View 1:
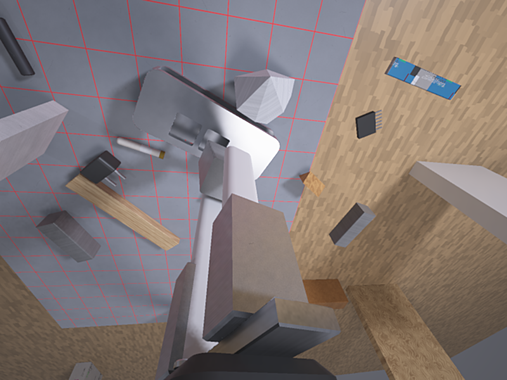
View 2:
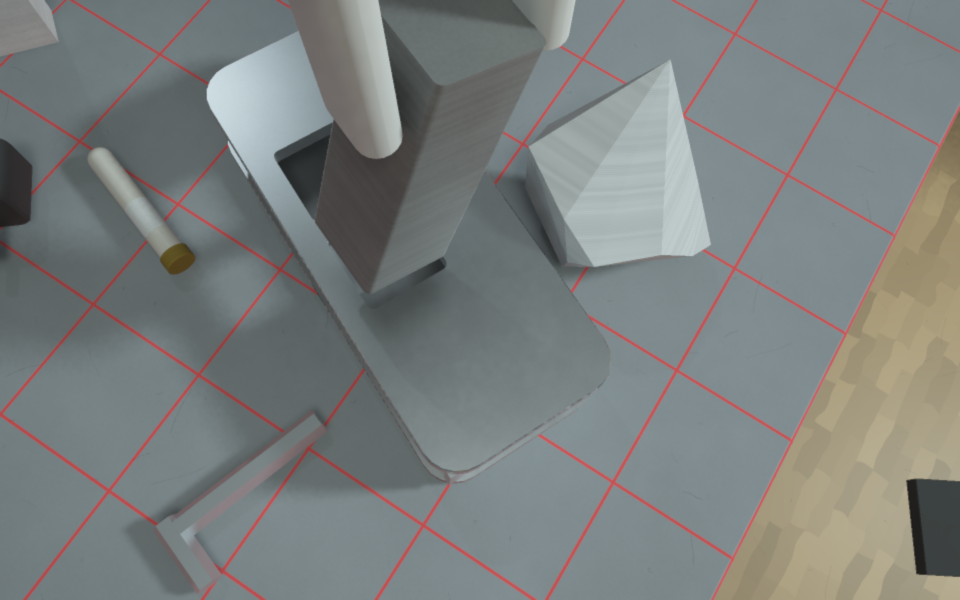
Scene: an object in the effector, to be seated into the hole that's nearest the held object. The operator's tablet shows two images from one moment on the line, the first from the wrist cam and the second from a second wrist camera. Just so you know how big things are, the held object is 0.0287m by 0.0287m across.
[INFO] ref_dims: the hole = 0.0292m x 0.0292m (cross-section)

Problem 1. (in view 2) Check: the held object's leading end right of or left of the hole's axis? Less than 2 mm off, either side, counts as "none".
none
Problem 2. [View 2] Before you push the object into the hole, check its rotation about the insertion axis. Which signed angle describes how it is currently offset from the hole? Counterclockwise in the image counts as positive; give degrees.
+3°
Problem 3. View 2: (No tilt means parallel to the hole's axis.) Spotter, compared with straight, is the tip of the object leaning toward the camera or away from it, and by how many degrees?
Toward the camera, 7°
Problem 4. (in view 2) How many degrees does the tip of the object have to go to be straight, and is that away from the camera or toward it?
7°, away from the camera
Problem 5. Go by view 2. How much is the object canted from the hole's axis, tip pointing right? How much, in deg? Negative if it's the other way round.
-14
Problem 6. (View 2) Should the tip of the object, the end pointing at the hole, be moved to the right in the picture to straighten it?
Yes
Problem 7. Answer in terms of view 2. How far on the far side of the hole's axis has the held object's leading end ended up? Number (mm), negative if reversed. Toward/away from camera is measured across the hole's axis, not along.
-4.3
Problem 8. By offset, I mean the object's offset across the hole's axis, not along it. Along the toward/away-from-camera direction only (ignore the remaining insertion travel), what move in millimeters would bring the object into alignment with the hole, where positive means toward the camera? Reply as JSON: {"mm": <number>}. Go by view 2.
{"mm": -4.3}
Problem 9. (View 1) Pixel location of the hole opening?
(214, 144)
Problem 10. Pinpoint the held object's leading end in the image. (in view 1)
(215, 156)
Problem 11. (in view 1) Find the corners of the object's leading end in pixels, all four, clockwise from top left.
(208, 139), (232, 150), (221, 172), (197, 163)
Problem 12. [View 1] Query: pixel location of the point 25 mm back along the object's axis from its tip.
(217, 162)
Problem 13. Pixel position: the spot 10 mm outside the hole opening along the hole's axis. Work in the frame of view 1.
(213, 148)
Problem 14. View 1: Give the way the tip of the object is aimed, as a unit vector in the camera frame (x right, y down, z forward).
[-0.25, -0.35, 0.90]
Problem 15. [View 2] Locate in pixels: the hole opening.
(386, 252)
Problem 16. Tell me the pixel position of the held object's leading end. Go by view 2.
(380, 236)
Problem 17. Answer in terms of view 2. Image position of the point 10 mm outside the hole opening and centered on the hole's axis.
(385, 240)
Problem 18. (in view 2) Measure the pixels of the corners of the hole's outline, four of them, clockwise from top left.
(324, 238), (402, 195), (449, 265), (370, 311)
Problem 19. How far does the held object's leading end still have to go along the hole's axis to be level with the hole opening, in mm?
23.6 mm
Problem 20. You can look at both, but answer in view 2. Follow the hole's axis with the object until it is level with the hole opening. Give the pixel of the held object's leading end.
(385, 264)
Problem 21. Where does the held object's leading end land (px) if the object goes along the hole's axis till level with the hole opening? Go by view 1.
(215, 148)
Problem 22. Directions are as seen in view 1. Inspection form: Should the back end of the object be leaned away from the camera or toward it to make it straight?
The back end should be leaned 15° away from the camera.
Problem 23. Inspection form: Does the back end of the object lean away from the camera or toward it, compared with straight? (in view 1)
The back end leans 15° toward the camera.
